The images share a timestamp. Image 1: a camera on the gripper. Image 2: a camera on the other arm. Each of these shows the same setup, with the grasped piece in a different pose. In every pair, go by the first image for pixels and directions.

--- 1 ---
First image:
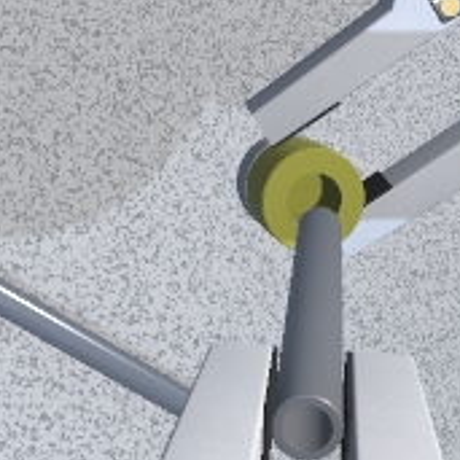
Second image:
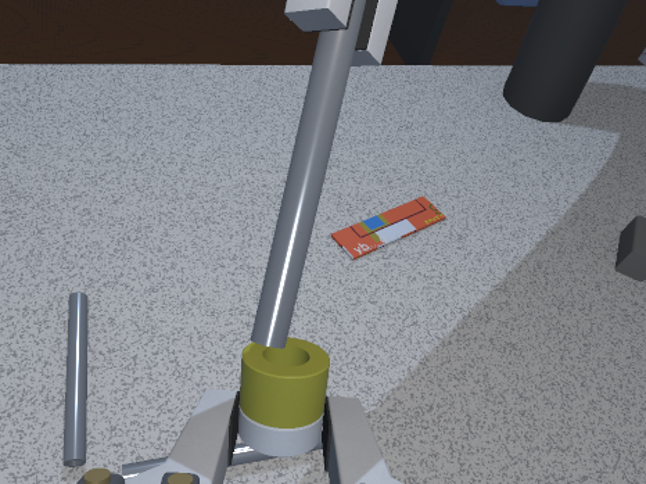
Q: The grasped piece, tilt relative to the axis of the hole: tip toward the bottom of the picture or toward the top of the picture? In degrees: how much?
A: Up, 2°
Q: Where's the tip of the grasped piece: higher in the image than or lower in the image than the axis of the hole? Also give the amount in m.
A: Lower, 0.0058 m
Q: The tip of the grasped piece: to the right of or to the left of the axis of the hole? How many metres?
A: Right, 0.0007 m
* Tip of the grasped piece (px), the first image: [319, 228]
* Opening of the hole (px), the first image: [314, 201]
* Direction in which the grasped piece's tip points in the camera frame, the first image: [0.01, -0.28, 0.96]

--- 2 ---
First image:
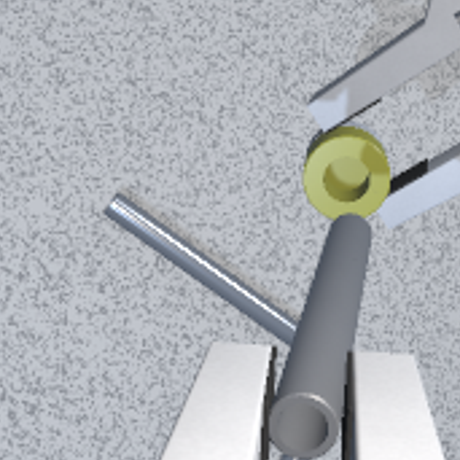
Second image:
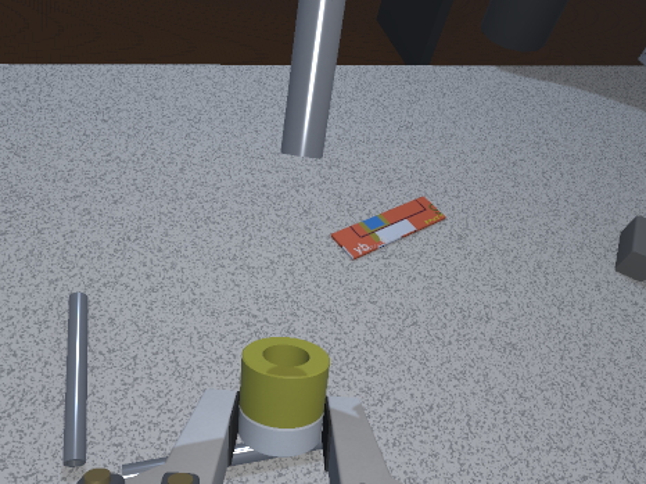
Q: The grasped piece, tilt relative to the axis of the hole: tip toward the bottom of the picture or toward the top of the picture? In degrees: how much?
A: 0°
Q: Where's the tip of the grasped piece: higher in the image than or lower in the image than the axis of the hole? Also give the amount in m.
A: Lower, 0.0004 m
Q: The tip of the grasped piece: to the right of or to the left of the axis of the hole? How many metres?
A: Right, 0.0004 m
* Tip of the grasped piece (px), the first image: [350, 234]
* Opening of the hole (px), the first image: [346, 179]
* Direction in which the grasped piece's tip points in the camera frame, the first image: [0.09, -0.26, 0.96]

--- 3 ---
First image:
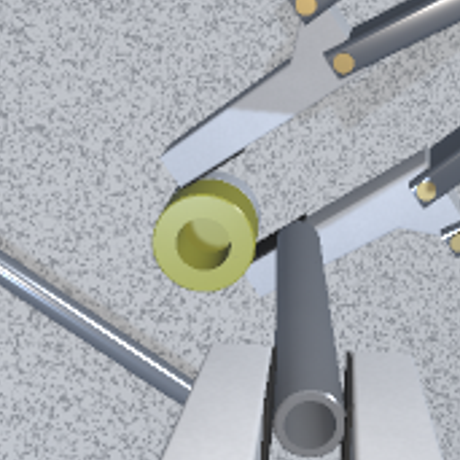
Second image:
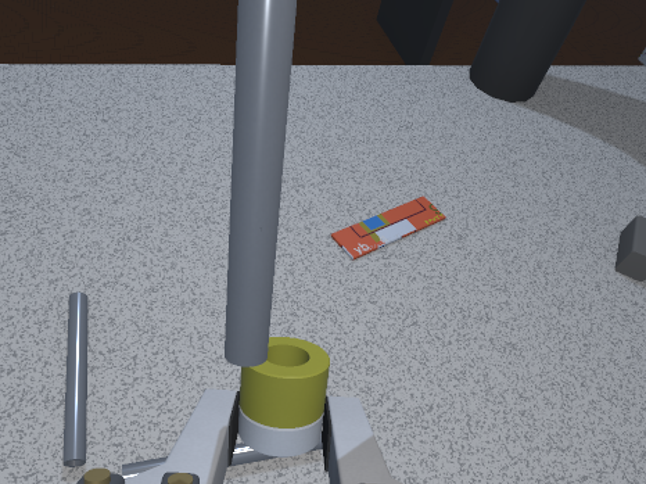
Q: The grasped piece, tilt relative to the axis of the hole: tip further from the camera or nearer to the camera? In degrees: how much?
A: Further, 3°
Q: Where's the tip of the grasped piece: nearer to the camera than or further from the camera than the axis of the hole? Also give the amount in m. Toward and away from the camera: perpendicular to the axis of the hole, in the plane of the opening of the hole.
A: Nearer, 0.0084 m
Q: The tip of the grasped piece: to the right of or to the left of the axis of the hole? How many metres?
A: Right, 0.0206 m
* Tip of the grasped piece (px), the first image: [298, 242]
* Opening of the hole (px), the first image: [203, 244]
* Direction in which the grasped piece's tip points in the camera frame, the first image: [-0.05, -0.24, 0.97]

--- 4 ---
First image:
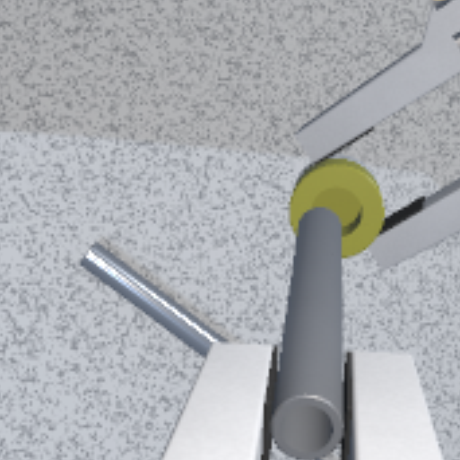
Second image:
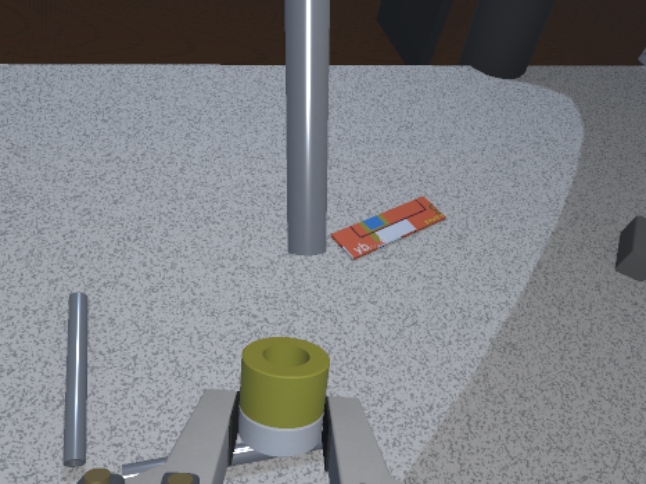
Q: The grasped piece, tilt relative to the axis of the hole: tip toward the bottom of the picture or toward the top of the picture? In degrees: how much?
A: Up, 6°
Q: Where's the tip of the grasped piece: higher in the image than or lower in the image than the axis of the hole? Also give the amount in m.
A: Higher, 0.0011 m
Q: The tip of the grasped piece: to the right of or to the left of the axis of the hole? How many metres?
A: Left, 0.0036 m
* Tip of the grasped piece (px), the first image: [319, 228]
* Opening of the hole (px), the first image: [336, 212]
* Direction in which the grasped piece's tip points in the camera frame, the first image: [0.01, -0.28, 0.96]

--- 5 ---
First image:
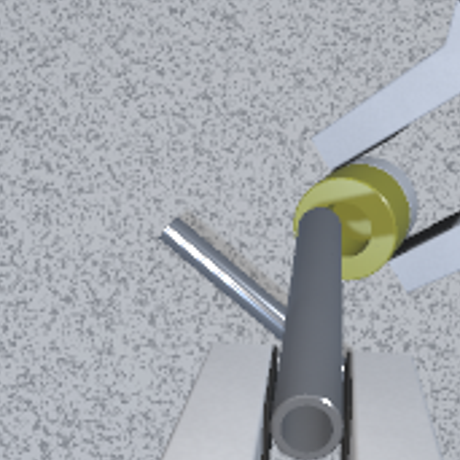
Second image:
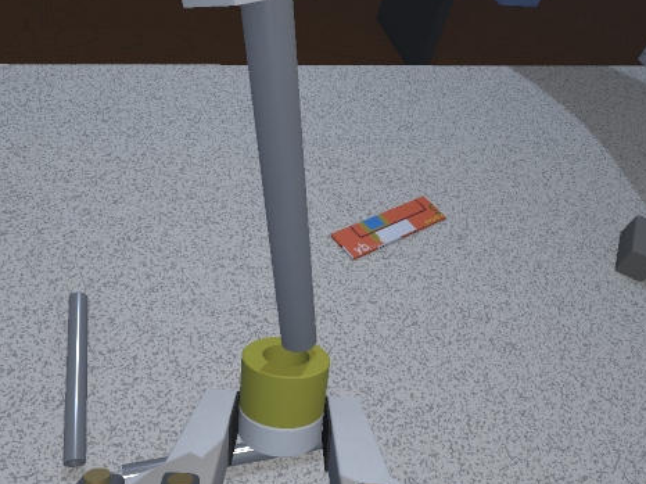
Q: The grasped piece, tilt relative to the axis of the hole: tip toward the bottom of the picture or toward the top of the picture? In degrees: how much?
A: Up, 1°
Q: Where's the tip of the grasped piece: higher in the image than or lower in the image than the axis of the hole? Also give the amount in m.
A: Higher, 0.0007 m
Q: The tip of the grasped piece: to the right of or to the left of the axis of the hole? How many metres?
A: Left, 0.0047 m
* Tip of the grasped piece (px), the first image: [319, 228]
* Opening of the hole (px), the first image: [343, 229]
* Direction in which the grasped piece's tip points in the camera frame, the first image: [0.01, -0.28, 0.96]
